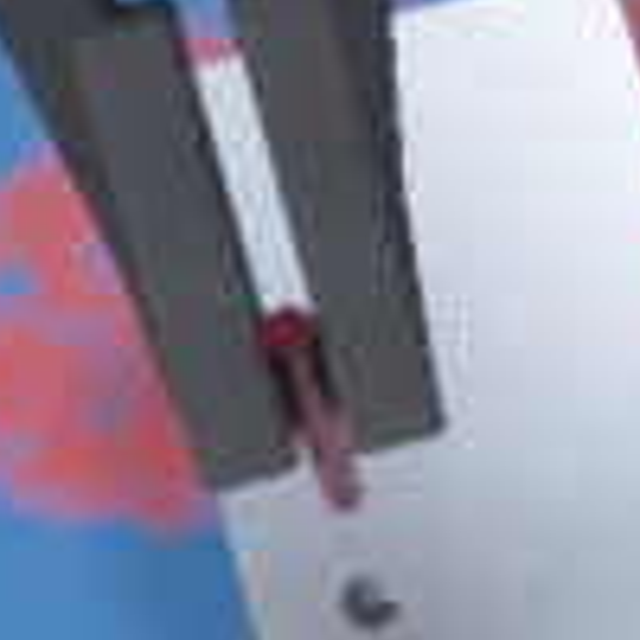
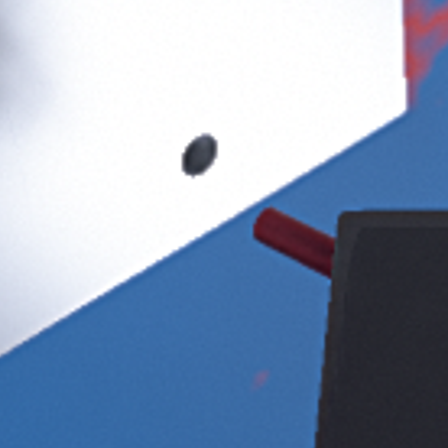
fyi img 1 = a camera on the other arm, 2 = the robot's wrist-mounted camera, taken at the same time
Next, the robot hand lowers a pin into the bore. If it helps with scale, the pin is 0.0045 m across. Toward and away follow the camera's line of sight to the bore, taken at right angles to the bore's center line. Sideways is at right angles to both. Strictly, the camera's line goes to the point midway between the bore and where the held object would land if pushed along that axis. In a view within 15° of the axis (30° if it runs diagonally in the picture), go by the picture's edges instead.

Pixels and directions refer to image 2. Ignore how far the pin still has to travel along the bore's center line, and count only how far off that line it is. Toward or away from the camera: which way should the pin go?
Away from the camera
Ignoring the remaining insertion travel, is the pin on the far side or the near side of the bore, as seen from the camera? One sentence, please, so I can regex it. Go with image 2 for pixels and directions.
It is on the near side.
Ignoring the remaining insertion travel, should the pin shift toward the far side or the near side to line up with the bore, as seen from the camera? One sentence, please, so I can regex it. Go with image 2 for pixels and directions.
It should shift toward the far side.
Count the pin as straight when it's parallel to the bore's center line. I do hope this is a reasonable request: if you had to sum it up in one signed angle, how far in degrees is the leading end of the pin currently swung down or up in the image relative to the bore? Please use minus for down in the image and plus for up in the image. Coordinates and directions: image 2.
-7°
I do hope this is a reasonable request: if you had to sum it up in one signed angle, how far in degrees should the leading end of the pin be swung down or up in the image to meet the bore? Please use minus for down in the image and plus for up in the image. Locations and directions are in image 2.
+7°
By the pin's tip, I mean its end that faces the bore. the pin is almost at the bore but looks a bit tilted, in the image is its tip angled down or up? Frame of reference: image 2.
its tip is angled down.
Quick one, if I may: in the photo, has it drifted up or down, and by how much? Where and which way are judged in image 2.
Down, 2.3 mm
